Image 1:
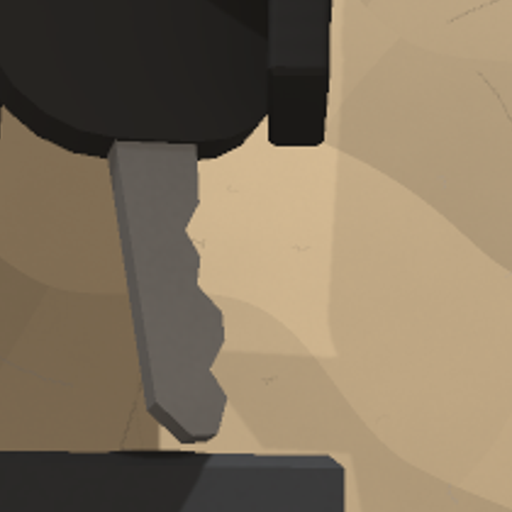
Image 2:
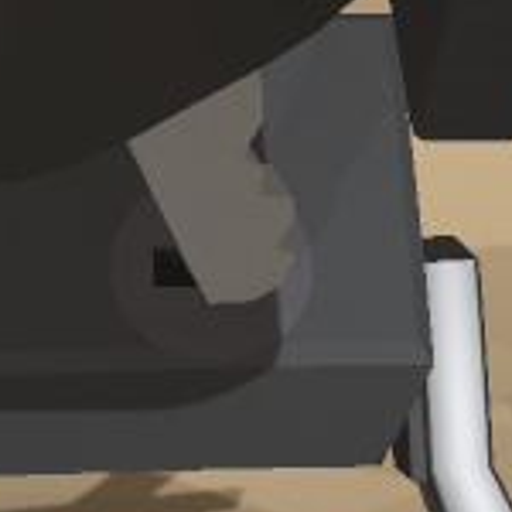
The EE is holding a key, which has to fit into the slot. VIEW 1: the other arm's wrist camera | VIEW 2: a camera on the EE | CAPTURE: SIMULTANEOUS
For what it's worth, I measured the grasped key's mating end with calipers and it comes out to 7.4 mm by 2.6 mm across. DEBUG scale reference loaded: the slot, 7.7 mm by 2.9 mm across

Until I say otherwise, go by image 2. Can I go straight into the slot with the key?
No. Swing the key's rear end 10.9 degrees right, pivoting on its tip. Turn it 25.6 degrees clockwise, as seen from its rear end. Shift the key 3.1 mm left and 1.2 mm away from the camera. Then guide it straight in.
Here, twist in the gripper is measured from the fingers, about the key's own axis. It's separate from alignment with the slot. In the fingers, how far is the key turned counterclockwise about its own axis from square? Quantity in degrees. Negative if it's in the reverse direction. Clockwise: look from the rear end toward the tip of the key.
+23.9
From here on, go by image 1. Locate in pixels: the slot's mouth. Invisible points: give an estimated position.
[166, 464]
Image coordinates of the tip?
[199, 439]
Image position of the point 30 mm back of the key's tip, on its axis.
[145, 105]
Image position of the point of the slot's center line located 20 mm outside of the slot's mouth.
[175, 235]
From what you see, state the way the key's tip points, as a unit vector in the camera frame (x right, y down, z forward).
[0.17, 0.97, -0.19]
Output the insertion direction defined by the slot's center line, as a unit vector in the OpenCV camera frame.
[-0.02, 0.99, -0.17]
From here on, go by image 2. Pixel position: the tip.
[257, 276]
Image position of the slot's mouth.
[211, 265]
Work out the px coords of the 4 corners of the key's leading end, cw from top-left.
[233, 269], [263, 252], [282, 284], [252, 300]
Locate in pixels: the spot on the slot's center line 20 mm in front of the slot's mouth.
[218, 119]
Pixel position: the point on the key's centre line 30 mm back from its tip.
[163, 28]
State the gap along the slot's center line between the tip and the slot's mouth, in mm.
1.9 mm
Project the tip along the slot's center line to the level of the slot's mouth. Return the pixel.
[256, 287]
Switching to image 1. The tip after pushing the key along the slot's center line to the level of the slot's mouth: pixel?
[199, 461]
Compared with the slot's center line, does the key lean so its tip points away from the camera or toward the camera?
toward
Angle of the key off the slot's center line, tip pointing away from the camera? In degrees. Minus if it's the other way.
-1.8
